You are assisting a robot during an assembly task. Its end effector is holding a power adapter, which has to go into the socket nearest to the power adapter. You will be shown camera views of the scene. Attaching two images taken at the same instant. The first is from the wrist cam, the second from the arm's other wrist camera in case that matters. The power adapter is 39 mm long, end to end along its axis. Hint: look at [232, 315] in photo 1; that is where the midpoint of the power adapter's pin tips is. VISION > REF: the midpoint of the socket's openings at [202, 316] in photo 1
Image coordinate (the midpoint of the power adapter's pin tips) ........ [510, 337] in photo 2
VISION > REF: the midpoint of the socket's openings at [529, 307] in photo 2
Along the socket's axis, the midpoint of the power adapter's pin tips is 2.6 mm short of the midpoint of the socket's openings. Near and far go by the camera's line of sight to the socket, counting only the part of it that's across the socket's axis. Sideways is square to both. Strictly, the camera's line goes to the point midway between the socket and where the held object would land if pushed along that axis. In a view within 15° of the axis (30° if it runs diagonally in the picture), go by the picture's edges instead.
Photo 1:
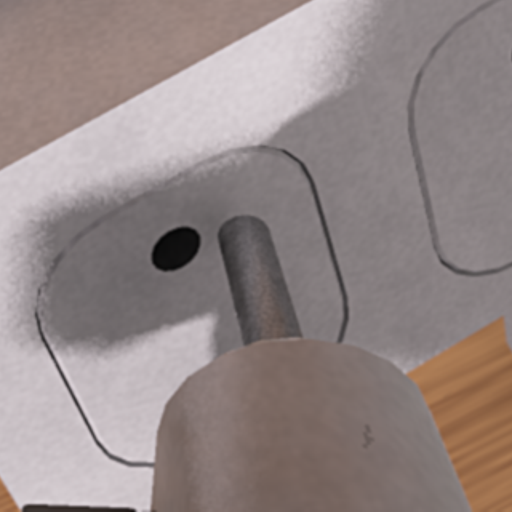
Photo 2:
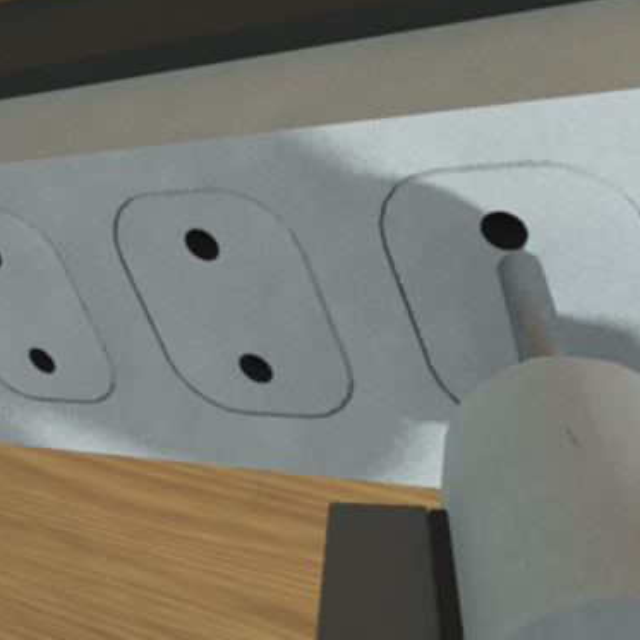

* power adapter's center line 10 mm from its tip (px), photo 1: [255, 411]
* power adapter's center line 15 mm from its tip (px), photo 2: [541, 468]
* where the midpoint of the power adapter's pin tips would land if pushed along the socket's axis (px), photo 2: [514, 319]
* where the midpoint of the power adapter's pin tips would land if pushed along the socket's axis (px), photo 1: [217, 294]
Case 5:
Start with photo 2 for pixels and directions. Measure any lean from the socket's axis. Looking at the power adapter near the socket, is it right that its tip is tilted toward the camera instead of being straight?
No
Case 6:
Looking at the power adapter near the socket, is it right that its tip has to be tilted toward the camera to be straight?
Yes
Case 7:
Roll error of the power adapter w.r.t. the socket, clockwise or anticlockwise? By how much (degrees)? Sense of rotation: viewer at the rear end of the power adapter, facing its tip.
21 degrees clockwise
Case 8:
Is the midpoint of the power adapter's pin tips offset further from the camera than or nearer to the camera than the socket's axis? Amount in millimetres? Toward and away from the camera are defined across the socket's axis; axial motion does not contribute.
2 mm further
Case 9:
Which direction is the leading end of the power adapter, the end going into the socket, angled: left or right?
left
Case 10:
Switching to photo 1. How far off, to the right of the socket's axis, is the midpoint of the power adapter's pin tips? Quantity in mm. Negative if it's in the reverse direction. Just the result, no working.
2
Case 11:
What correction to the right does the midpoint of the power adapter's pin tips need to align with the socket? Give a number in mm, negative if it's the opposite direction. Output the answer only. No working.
-2
